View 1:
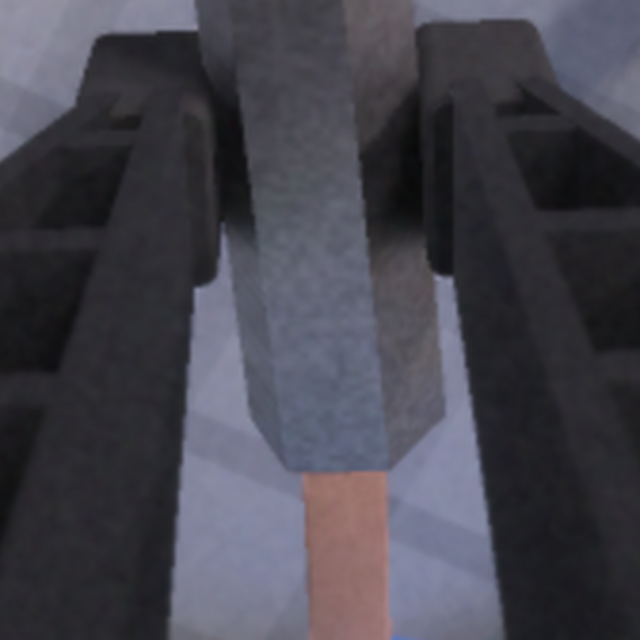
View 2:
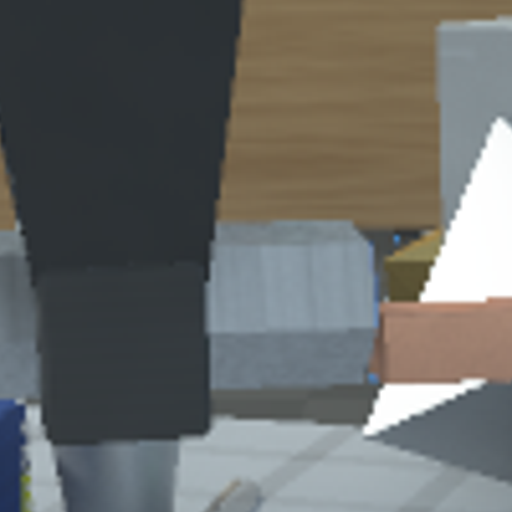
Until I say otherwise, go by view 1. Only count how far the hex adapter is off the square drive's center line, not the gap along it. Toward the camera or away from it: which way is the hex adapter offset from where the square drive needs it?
Toward
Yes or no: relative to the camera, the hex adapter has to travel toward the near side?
No
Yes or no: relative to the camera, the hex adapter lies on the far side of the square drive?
No
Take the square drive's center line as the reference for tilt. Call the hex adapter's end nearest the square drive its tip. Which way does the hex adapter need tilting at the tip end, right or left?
Left
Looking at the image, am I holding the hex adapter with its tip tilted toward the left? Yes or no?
No
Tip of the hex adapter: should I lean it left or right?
Left.
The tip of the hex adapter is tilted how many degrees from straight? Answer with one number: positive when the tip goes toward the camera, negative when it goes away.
-2°
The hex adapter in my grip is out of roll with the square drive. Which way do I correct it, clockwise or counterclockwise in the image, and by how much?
Clockwise, by 22°.
